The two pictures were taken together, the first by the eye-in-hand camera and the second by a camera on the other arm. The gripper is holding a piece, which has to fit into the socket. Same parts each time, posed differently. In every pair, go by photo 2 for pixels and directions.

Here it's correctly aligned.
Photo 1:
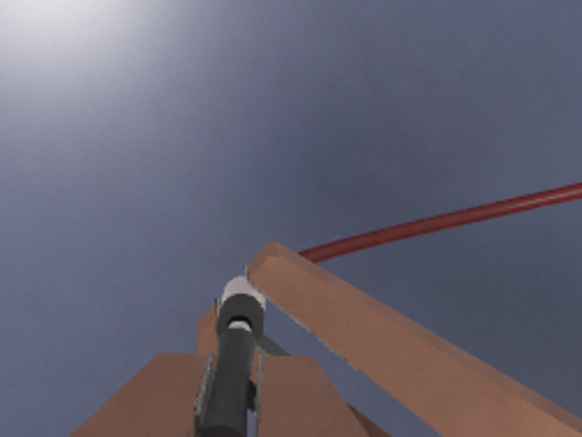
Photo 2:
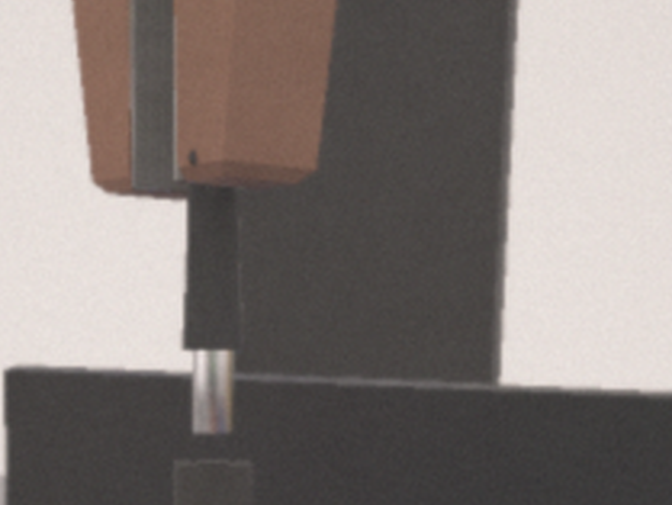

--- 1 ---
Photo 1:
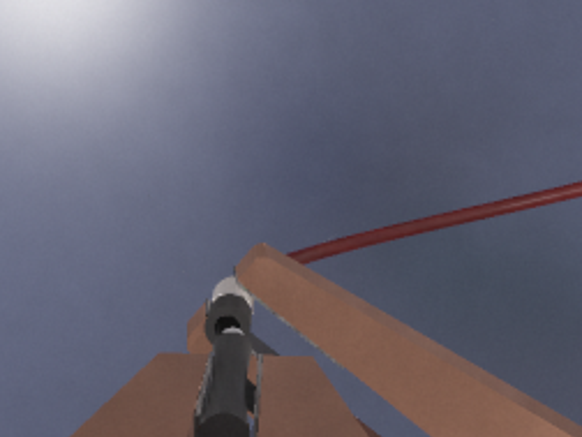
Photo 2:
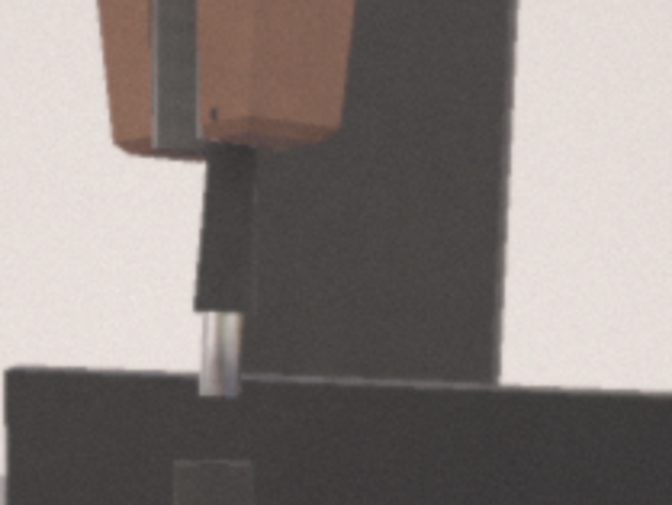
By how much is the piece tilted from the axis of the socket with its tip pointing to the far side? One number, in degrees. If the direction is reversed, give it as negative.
-1

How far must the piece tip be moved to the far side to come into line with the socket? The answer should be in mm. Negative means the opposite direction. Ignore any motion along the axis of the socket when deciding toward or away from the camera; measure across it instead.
1.0

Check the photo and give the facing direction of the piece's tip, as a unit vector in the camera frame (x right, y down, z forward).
[-0.05, 1.00, 0.06]
